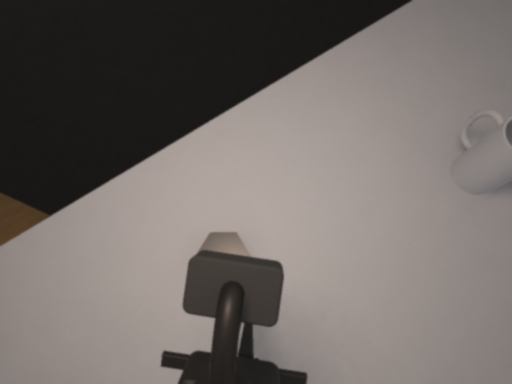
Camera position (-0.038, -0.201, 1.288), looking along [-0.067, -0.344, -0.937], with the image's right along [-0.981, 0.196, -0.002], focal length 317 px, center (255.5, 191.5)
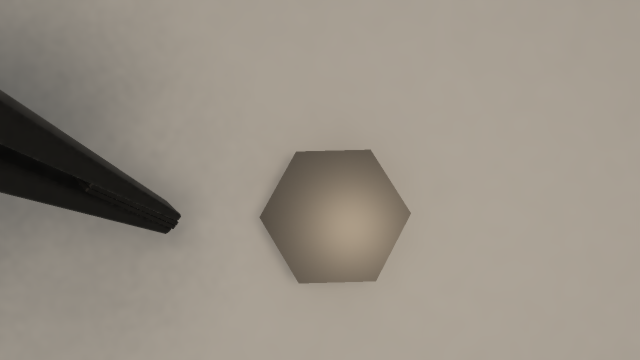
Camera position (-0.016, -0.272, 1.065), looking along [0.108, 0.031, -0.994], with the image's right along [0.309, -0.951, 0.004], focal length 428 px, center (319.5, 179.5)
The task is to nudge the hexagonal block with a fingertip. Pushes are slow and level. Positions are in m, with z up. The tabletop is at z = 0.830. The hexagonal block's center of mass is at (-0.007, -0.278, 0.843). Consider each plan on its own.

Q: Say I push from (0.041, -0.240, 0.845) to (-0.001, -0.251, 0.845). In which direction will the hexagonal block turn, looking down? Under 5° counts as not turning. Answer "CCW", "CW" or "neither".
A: CCW

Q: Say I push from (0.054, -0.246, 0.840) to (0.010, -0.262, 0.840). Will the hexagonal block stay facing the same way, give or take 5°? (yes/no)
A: no

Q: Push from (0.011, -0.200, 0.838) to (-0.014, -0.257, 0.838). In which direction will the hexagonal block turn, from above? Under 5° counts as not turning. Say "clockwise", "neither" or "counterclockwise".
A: counterclockwise
